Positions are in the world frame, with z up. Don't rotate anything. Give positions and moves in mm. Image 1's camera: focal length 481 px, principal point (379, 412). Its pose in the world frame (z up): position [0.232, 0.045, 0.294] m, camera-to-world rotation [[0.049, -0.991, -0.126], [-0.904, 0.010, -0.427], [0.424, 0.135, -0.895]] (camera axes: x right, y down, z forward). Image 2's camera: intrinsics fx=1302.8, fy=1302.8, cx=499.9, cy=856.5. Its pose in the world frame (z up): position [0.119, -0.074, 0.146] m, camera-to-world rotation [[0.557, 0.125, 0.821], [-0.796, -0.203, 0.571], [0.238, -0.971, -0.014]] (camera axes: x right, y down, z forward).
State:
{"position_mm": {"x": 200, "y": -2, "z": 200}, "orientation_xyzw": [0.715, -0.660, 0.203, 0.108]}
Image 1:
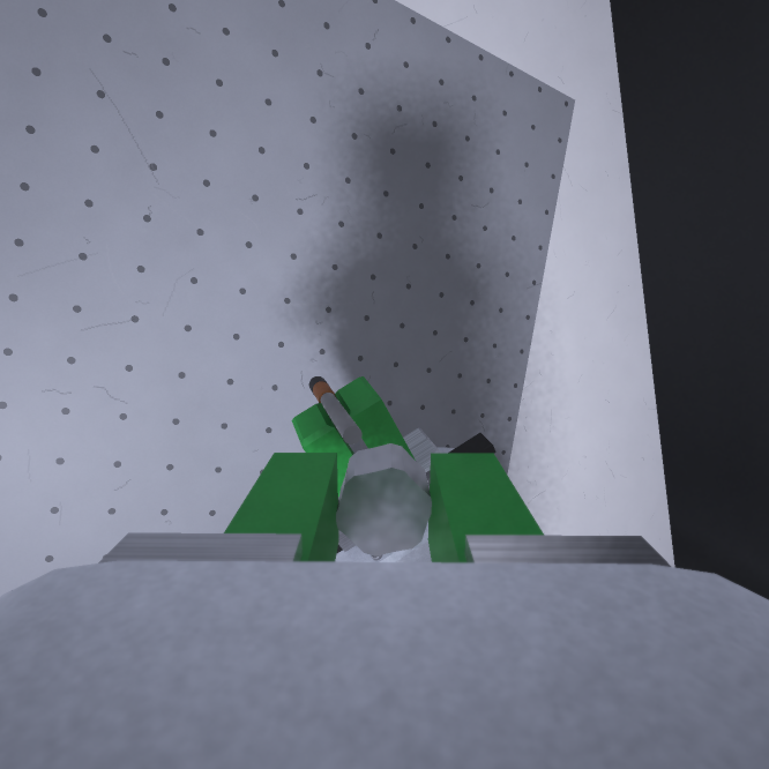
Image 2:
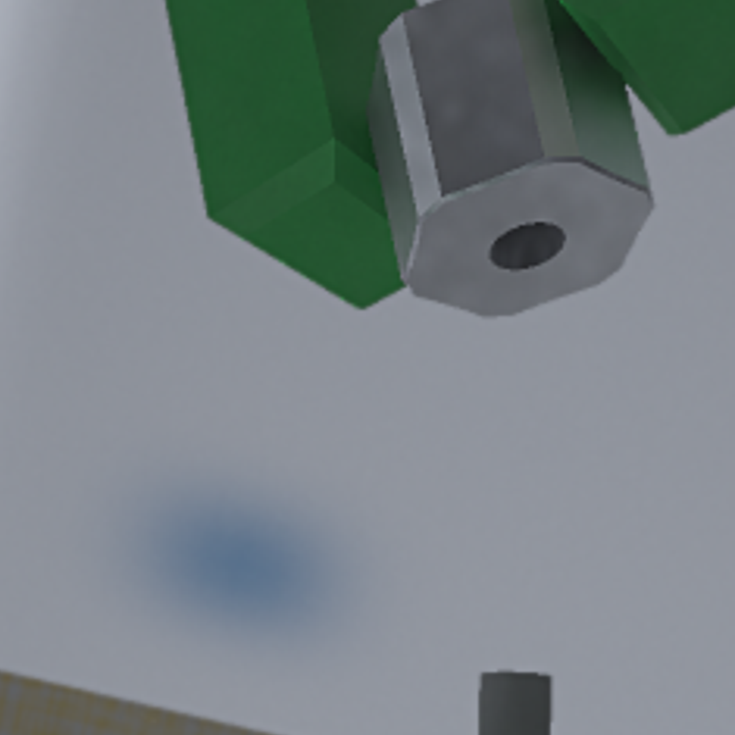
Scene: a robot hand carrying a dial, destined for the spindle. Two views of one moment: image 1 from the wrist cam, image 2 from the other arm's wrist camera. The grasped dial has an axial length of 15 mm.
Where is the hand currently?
{"x": 200, "y": -2, "z": 200}
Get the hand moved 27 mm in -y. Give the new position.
{"x": 200, "y": -29, "z": 200}
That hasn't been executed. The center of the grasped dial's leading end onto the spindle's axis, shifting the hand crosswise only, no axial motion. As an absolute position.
{"x": 201, "y": -2, "z": 200}
